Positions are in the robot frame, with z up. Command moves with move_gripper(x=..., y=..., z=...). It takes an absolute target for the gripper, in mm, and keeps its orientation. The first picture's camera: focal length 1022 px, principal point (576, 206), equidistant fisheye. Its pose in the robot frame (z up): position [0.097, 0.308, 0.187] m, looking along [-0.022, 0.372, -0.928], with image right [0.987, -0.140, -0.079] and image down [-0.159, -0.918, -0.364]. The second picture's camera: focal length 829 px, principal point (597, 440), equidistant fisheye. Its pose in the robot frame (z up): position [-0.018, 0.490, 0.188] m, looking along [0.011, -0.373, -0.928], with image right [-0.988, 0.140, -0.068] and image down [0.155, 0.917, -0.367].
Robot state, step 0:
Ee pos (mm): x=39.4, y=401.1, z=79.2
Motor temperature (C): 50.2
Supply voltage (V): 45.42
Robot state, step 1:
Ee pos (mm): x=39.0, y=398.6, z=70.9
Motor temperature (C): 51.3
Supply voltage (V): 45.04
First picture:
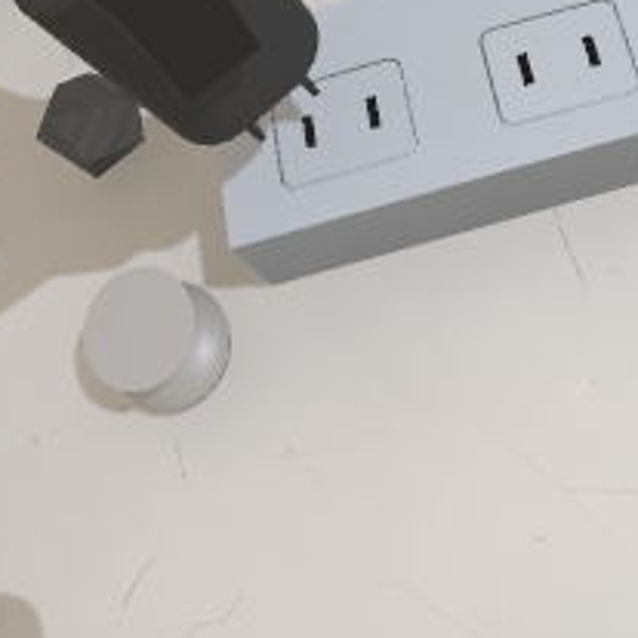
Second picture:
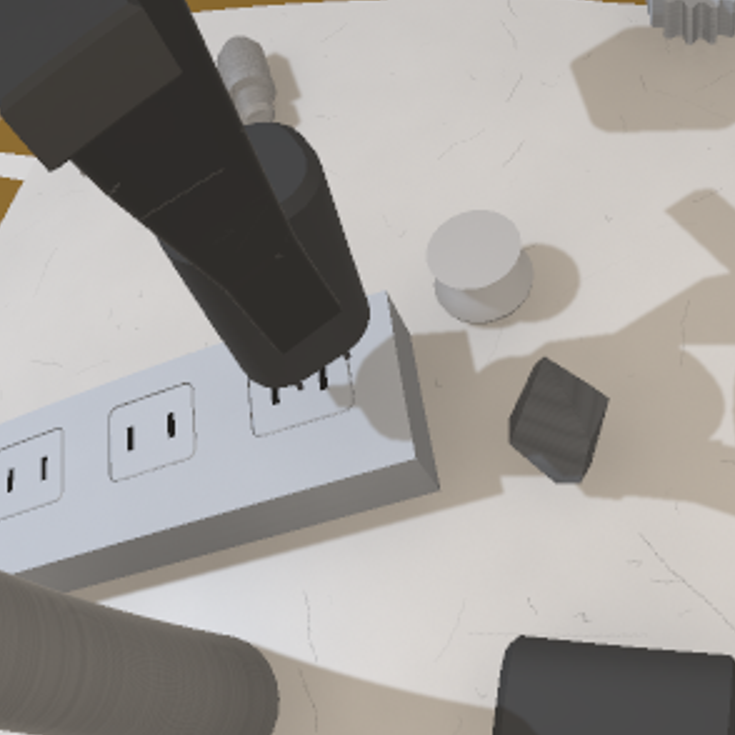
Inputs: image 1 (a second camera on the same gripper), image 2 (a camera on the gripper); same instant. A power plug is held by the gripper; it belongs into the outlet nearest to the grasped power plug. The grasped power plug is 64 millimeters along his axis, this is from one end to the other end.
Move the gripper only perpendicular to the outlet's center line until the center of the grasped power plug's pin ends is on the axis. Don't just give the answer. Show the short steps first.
Now at x=39.0, y=398.6, z=70.9
Move by x=8.6, y=-0.7, z=0.0
x: 39.0 + 8.6 = 47.6
y: 398.6 - 0.7 = 397.9
z: 70.9 + 0.0 = 70.9
Final answer: move_gripper(x=47.6, y=397.9, z=70.9)

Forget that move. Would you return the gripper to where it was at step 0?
move_gripper(x=39.4, y=401.1, z=79.2)

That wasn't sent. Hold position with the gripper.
move_gripper(x=39.0, y=398.6, z=70.9)
